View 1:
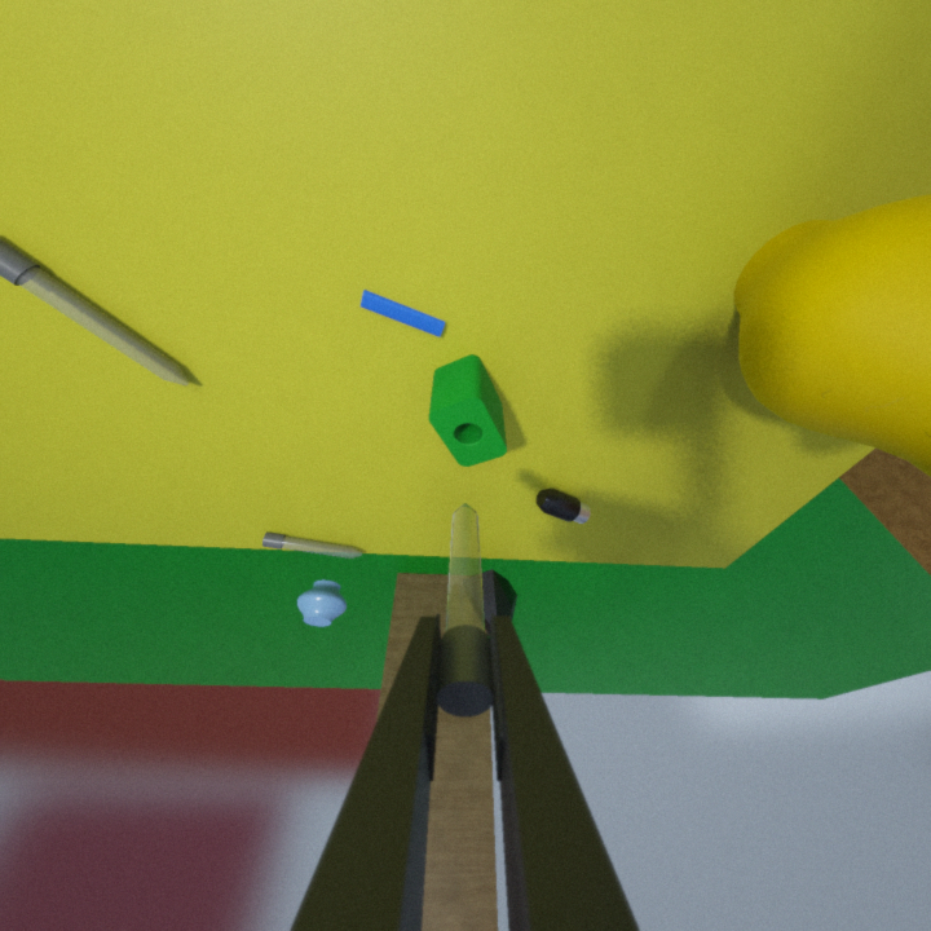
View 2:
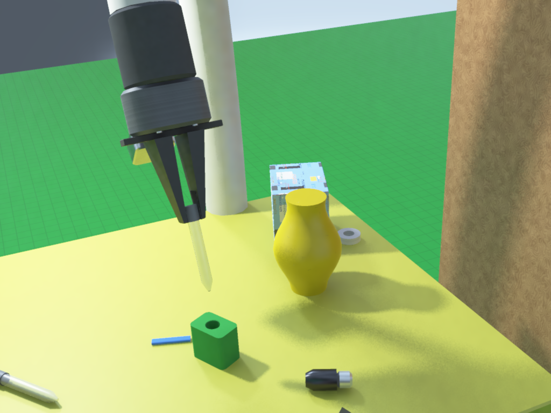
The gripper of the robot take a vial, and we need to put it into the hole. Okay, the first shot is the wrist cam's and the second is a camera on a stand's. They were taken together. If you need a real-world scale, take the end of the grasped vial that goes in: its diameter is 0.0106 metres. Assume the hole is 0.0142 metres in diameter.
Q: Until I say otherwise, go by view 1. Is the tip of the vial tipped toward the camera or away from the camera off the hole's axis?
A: Away

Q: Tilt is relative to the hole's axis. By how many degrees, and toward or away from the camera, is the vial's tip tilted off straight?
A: 22 degrees, away from the camera.

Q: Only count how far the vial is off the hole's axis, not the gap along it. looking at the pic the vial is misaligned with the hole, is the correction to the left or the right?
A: to the right

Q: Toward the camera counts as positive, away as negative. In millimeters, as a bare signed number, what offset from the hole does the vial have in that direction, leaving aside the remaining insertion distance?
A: -4

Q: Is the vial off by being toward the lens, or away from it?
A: Away from the lens, 4 mm.
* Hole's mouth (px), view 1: (468,434)
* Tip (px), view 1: (465,505)
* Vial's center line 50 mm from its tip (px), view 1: (465,591)
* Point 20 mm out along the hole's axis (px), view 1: (468,463)
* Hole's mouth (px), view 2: (212,324)
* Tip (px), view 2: (209,291)
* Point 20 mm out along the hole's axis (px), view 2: (210,307)
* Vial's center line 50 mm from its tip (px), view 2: (197,239)
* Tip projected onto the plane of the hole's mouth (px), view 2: (213,327)
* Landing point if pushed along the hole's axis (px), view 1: (465,440)
